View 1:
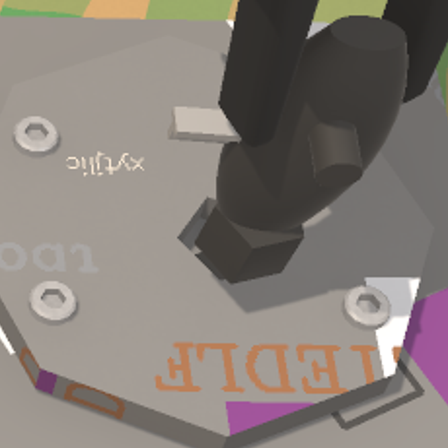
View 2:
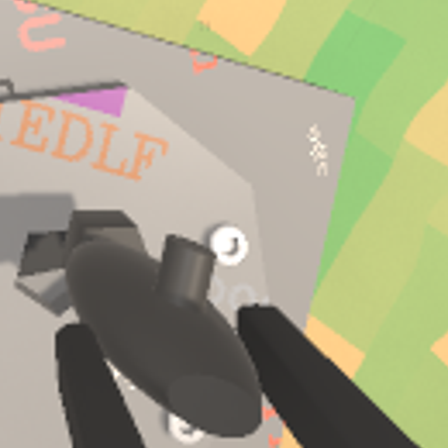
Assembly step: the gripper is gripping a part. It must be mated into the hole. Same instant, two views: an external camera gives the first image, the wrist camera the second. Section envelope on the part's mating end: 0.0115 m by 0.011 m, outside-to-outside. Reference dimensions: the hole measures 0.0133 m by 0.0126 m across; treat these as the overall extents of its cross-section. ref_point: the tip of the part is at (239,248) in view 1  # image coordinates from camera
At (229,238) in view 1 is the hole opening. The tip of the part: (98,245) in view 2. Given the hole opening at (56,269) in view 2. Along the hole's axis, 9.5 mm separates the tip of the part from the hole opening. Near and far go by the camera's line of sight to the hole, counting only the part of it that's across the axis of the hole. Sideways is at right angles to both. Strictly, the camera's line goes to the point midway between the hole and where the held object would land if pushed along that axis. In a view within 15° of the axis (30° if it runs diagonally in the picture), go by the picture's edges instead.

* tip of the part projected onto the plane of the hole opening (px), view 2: (80,222)

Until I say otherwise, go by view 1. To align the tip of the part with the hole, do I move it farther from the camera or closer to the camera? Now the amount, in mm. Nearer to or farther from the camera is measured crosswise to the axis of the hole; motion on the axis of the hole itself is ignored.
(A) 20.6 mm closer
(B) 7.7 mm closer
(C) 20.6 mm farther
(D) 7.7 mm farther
D

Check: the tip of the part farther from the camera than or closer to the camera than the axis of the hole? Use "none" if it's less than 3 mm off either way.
closer
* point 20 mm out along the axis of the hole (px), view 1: (263,151)
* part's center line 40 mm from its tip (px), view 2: (188,370)
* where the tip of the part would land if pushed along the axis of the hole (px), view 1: (223,287)
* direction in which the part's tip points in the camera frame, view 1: [-0.12, 0.56, 0.82]

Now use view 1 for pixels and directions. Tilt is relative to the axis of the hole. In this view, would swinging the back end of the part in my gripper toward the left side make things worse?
No

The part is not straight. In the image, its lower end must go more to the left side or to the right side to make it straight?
right
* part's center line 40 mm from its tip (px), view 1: (346,69)

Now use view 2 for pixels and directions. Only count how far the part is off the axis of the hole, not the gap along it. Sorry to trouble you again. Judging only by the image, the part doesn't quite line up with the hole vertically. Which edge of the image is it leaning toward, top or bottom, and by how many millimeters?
Top, 6.9 mm

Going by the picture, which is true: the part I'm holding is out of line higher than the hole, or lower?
higher
